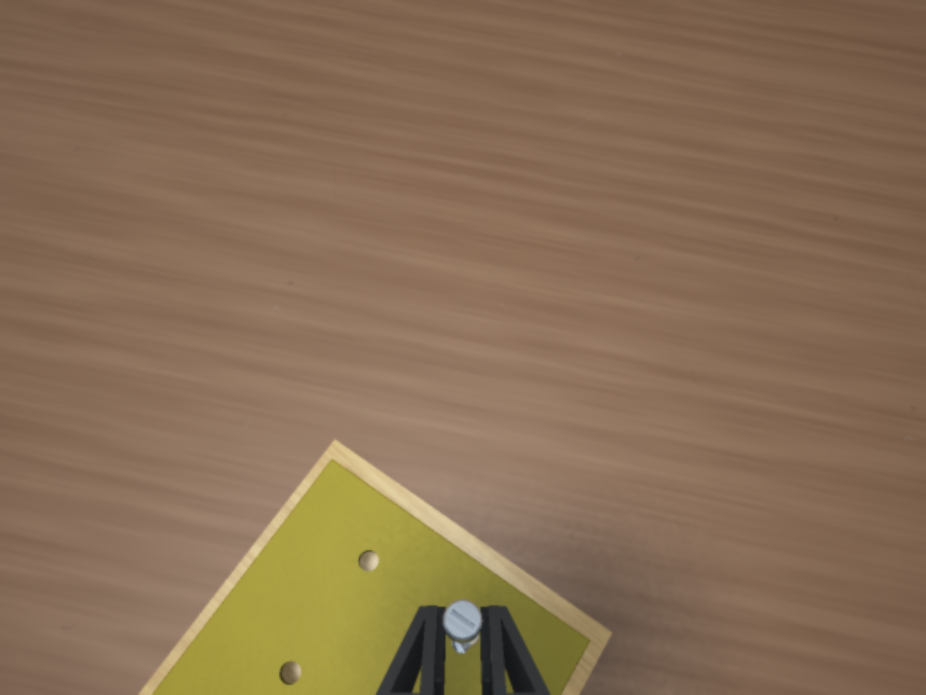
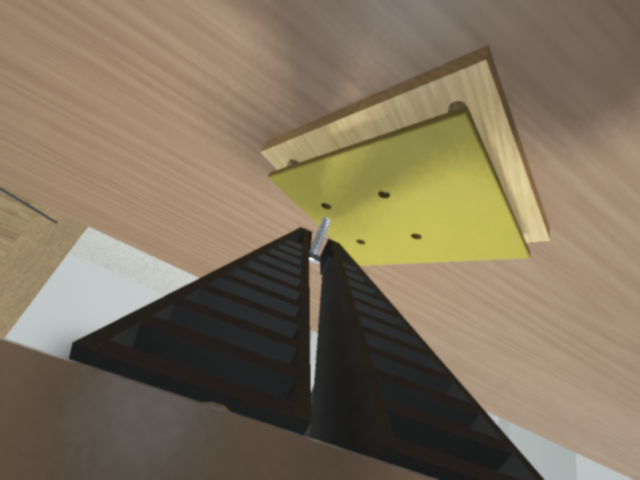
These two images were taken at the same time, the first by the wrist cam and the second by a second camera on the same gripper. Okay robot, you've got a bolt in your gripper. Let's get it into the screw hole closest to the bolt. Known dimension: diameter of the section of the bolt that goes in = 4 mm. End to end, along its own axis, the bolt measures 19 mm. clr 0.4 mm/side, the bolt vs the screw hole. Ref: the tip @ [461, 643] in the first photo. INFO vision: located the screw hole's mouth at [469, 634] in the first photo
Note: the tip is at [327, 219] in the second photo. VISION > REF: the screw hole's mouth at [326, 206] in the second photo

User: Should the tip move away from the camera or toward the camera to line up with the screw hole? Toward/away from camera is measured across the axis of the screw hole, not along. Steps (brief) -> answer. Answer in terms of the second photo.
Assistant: Tip at [327, 219], screw hole at [326, 206]
Gap along the axis ≈ 6.8 mm
Pushed straight in, it lands at [331, 206]
Its miss has a component of 1.8 px toward the camera
Scale that way ≈ 1.27 px/mm
Offset = 1.8 / 1.27 = 1.4 mm
Answer: away

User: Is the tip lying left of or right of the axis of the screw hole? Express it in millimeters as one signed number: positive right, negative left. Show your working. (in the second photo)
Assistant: Tip at [327, 219], screw hole at [326, 206]
Gap along the axis ≈ 6.8 mm
Pushed straight in, it lands at [331, 206]
Its miss has a component of 5.2 px right
Scale that way ≈ 2.33 px/mm
Offset = 5.2 / 2.33 = 2.2 mm
Answer: 2.2

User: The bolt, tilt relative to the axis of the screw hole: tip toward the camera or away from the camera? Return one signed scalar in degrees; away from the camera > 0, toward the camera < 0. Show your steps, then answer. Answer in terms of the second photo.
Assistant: If it were straight, the bolt would be seen about 59° from end-on
It's seen about 74° from end-on
Its rear end leans 74 - 59 = 15° away from the camera, so its tip points toward the camera
Answer: -15

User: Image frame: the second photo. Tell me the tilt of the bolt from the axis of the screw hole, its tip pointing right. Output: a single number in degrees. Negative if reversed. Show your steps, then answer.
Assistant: Tip at [327, 219]
10 mm back along its center line: [318, 240]
If it were straight, that would be at [319, 239]
The difference has a component of 0.7 px left
At about 2.45 px/mm, that's 0.7 / 2.45 = 0.3 mm
Its rear end leans asin(0.3 / 10) = 2° that way, so its tip points right
Answer: 2

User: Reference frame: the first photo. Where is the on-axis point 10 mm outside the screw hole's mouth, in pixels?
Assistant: [471, 635]

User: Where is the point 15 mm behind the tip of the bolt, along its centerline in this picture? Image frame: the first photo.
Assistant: [462, 624]

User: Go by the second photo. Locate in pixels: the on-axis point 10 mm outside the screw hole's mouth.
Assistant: [319, 225]

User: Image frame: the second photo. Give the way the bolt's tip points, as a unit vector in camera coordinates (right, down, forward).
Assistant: [0.36, -0.91, 0.21]

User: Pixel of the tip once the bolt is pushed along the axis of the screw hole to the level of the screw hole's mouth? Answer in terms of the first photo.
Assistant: [460, 642]
